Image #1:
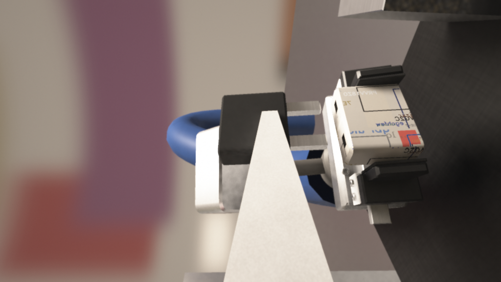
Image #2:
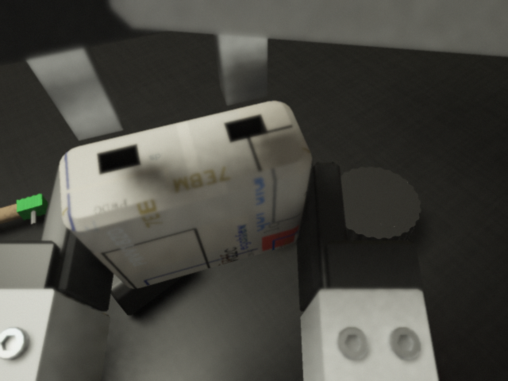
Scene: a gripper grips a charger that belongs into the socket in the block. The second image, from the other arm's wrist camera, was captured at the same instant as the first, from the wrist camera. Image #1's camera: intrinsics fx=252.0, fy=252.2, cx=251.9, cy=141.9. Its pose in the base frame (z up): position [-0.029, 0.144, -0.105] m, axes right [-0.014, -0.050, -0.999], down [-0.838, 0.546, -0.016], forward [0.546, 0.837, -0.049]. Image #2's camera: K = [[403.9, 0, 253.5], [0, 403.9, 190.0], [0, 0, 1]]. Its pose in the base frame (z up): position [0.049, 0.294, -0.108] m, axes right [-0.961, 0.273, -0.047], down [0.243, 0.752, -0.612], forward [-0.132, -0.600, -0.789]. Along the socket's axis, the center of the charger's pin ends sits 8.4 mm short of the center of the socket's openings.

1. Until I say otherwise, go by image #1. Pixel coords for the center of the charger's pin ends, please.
[323, 123]

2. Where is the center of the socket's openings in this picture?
[339, 123]

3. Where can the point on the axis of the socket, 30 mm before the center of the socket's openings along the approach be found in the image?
[281, 126]

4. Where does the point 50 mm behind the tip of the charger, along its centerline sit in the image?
[227, 128]

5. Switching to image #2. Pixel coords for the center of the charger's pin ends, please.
[173, 109]

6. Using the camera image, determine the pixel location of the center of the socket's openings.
[183, 143]

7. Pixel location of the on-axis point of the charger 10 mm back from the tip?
[158, 58]

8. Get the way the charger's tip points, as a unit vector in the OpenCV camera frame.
[0.02, 0.50, 0.87]

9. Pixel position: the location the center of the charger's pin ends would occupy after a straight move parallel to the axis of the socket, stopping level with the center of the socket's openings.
[183, 143]

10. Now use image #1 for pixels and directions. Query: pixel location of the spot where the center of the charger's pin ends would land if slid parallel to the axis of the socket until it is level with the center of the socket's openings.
[339, 123]

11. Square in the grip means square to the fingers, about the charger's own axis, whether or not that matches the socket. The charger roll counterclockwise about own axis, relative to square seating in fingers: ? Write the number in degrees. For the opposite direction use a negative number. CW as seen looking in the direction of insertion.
0.0

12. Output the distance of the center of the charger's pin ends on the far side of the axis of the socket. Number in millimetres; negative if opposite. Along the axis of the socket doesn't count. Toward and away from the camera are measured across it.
0

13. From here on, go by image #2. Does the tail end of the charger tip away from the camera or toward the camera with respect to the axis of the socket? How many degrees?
0.0°
